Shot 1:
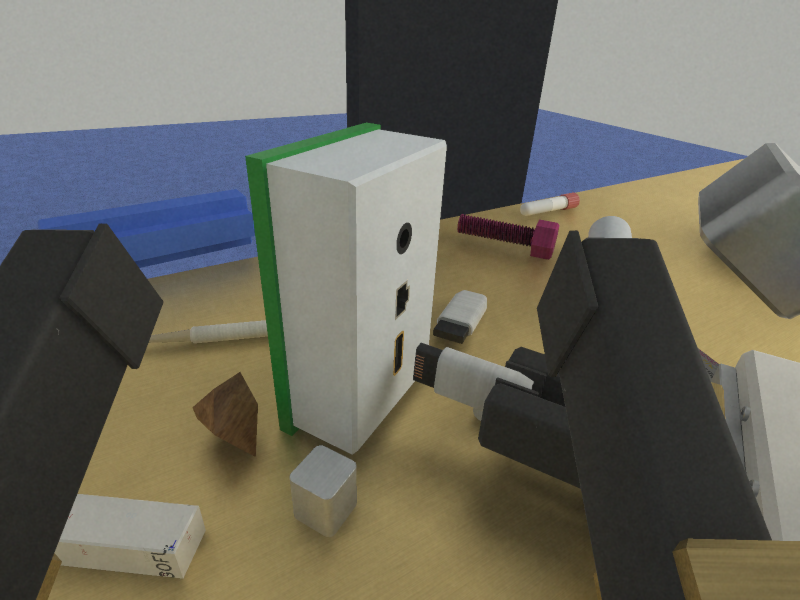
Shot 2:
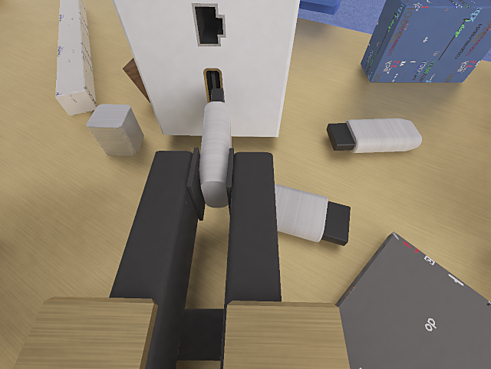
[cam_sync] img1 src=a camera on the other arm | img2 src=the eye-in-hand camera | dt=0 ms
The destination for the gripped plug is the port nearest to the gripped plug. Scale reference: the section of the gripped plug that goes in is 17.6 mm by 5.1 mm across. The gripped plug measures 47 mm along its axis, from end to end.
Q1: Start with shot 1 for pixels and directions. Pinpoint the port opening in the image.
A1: (398, 353)
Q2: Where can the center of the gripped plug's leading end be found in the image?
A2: (416, 361)
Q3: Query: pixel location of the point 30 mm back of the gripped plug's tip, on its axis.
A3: (485, 386)
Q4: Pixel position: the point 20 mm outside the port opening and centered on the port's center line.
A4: (442, 370)
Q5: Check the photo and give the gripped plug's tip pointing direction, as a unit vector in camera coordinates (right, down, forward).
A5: [-0.90, -0.29, 0.34]
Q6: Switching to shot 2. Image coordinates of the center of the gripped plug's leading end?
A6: (219, 105)
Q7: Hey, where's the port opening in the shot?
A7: (214, 89)
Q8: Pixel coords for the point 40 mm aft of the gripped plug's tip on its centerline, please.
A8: (216, 179)
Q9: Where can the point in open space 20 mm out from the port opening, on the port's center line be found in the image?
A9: (209, 119)
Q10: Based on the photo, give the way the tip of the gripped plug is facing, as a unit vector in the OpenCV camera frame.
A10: [-0.03, -0.84, 0.54]
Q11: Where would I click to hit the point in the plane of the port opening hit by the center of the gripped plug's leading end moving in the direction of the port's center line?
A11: (220, 95)
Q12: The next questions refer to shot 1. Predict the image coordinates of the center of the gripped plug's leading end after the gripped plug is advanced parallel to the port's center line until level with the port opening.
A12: (401, 355)
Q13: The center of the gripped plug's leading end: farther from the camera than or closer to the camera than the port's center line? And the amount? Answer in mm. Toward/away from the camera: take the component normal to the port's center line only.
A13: Farther, 3.8 mm
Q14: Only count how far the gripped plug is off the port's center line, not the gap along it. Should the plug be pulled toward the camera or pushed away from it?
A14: pulled
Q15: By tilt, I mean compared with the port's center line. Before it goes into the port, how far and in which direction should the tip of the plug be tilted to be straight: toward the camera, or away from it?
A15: 4° away from the camera
